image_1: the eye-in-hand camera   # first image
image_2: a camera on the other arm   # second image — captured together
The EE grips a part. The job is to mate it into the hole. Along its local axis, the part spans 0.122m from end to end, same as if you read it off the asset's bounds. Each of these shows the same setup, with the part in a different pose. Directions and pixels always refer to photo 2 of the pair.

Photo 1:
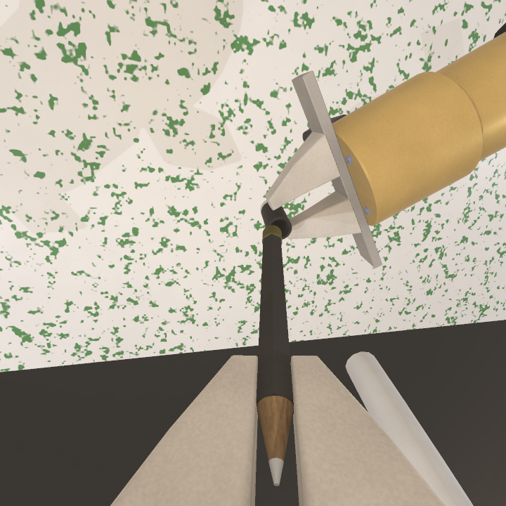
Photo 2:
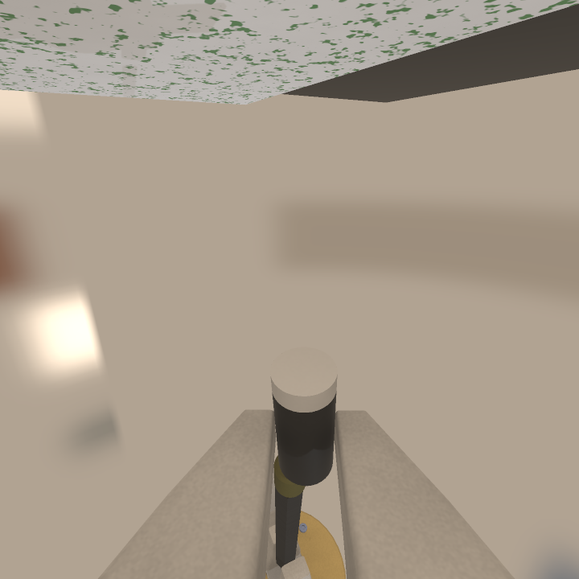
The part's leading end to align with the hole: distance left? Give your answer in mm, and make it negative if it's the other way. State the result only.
-4

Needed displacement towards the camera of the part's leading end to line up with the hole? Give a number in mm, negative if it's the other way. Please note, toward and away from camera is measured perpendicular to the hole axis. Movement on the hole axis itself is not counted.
5

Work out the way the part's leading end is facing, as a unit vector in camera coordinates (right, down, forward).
[0.02, -0.77, -0.63]

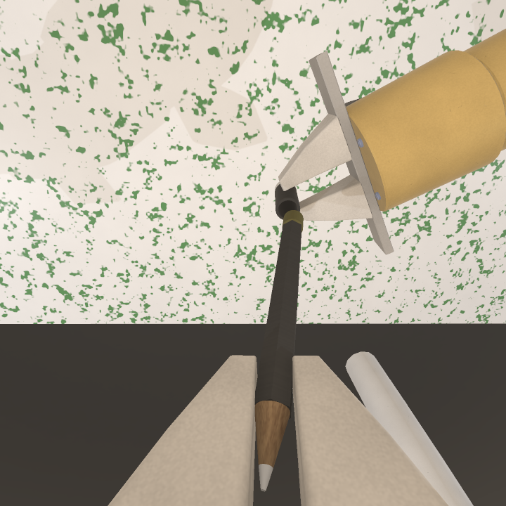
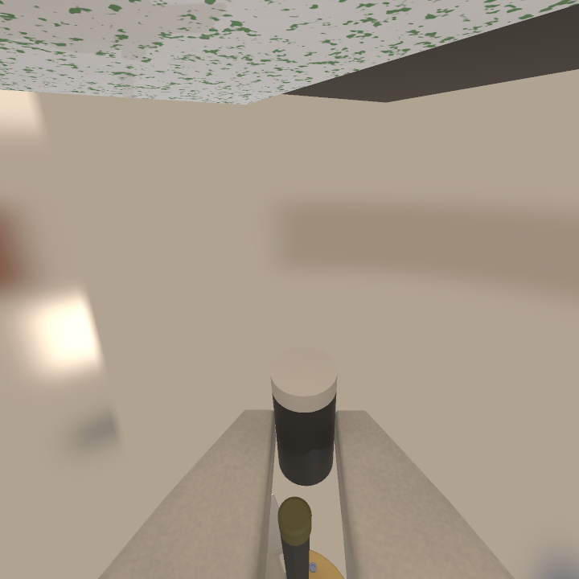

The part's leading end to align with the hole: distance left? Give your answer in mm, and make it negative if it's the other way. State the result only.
-4

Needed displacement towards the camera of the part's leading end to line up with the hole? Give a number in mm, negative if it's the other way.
-3

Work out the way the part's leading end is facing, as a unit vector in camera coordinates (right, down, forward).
[-0.03, -0.77, -0.63]

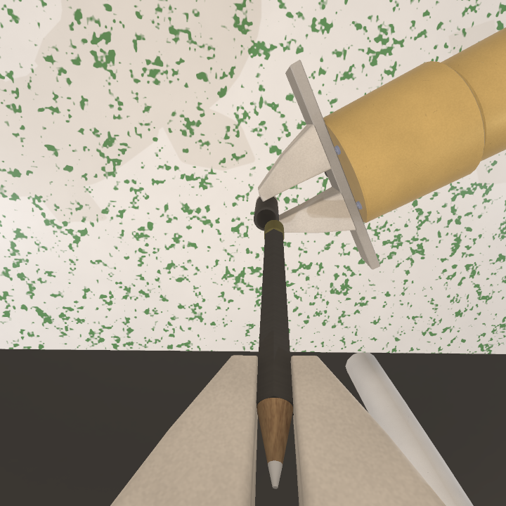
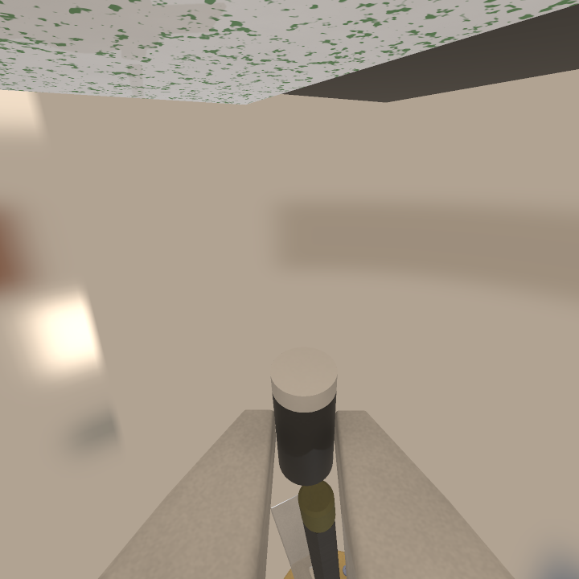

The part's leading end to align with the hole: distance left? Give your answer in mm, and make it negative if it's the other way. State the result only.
3

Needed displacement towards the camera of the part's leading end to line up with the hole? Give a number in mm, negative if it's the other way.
-4

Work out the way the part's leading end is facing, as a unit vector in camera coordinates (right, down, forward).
[-0.11, -0.82, -0.57]

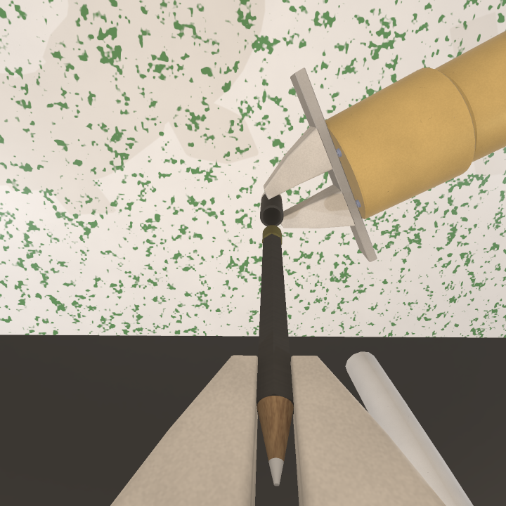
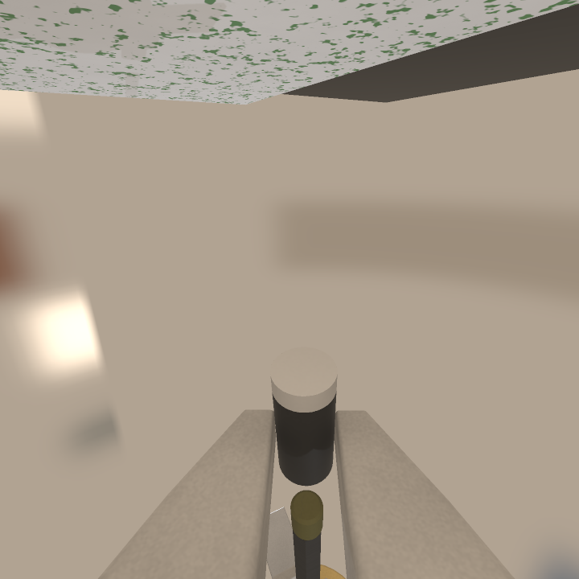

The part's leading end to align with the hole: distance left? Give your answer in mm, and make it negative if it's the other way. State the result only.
0

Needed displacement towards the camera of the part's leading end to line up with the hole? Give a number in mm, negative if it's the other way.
0

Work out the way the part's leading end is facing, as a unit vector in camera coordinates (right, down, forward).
[-0.04, -0.85, -0.53]
